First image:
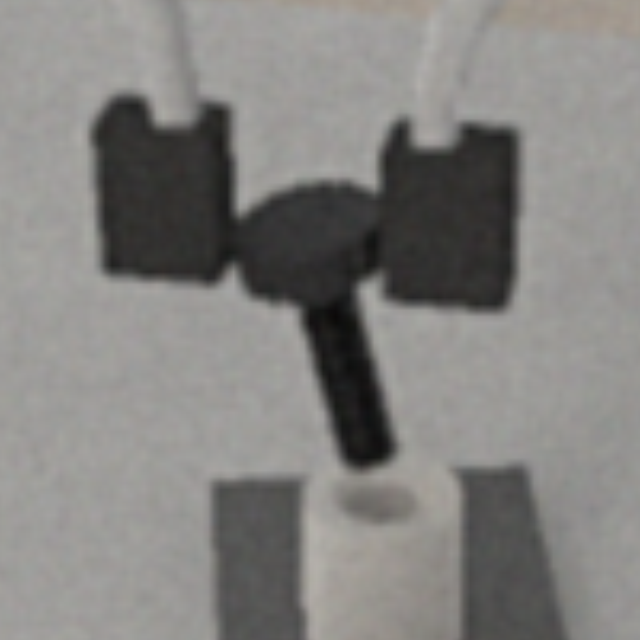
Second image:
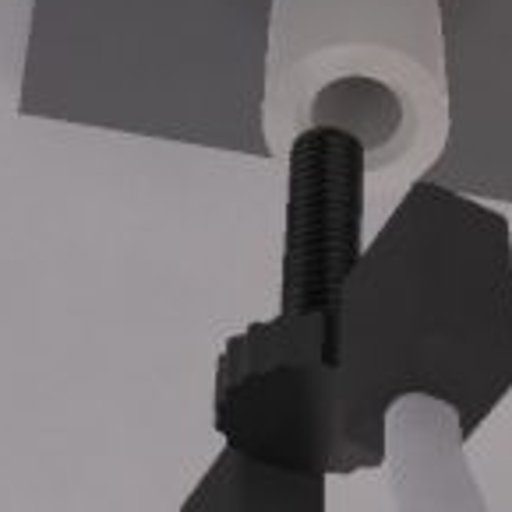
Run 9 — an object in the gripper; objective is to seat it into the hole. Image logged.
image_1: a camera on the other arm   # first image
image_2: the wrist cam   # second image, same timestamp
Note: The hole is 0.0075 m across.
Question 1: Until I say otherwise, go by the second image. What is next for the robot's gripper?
Tilt the object's rear end 12.5° toward the camera, pivoting on its tip. Move the object 2.3 mm right and 0.6 mm toward the camera. Then slide it straight in.
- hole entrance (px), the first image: (382, 494)
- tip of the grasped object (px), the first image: (369, 455)
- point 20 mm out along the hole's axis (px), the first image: (381, 309)
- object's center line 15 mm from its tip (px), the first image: (333, 323)
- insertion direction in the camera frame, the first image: [0.02, 0.84, 0.54]
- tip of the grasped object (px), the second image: (327, 149)
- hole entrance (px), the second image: (356, 122)
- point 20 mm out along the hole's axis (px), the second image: (357, 277)
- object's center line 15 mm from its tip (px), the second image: (320, 298)
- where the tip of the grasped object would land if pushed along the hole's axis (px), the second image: (327, 128)
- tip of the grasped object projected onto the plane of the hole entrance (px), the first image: (369, 482)
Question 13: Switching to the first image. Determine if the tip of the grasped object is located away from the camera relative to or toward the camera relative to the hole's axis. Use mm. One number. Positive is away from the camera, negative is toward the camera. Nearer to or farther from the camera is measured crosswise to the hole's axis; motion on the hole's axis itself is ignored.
2.0
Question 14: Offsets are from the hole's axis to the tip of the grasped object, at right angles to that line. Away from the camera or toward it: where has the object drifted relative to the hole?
Away from it
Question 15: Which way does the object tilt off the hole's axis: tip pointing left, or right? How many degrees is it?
12.3° right
